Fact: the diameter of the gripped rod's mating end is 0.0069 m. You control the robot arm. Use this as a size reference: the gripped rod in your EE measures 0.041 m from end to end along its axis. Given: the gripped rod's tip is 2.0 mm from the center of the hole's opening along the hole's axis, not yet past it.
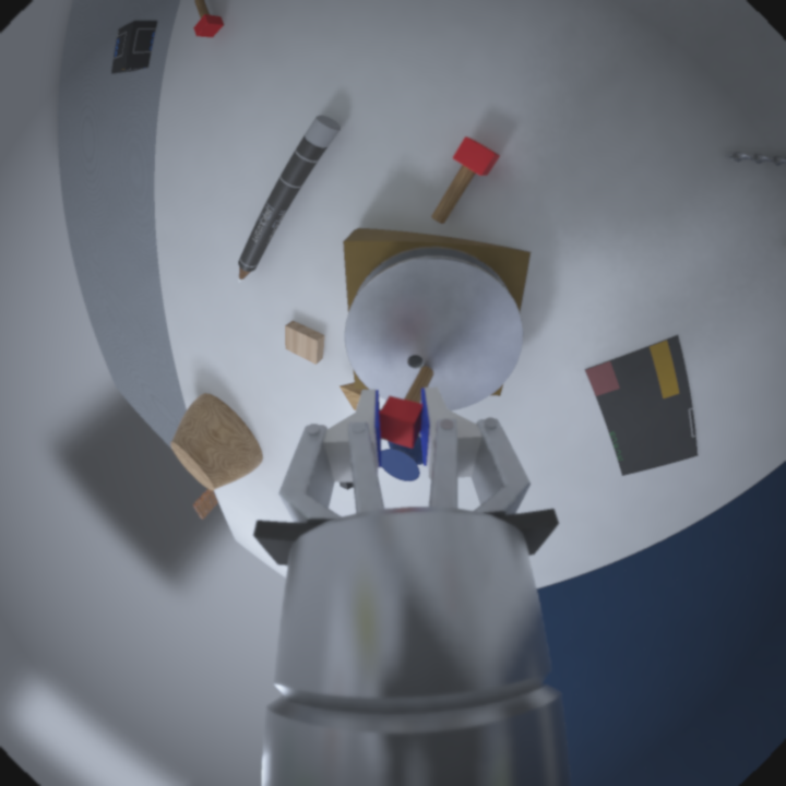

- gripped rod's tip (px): (426, 372)
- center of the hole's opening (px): (415, 361)
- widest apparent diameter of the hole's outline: 15 px
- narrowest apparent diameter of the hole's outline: 13 px
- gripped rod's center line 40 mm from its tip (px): (396, 430)
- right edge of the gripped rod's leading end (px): (433, 373)
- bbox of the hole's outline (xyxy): [407, 355, 423, 368]
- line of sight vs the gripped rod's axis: 38 degrees
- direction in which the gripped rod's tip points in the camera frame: [0.37, -0.58, 0.72]
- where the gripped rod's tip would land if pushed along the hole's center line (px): (426, 370)
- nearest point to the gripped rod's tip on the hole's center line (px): (415, 364)
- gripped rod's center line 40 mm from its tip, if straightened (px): (426, 436)
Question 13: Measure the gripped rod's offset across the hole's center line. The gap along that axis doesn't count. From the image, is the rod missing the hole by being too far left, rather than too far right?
No
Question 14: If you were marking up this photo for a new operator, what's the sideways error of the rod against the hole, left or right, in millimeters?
Right, 5.4 mm
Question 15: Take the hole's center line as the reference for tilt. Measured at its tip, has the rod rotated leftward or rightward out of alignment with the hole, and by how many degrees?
Rightward, 16°
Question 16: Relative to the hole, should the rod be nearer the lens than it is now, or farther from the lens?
Nearer
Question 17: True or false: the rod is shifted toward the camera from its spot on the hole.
False
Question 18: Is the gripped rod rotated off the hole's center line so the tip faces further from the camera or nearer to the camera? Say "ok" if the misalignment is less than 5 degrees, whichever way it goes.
ok
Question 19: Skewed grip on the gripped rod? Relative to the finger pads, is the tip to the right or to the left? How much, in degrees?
right, 22 degrees
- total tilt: 16 degrees
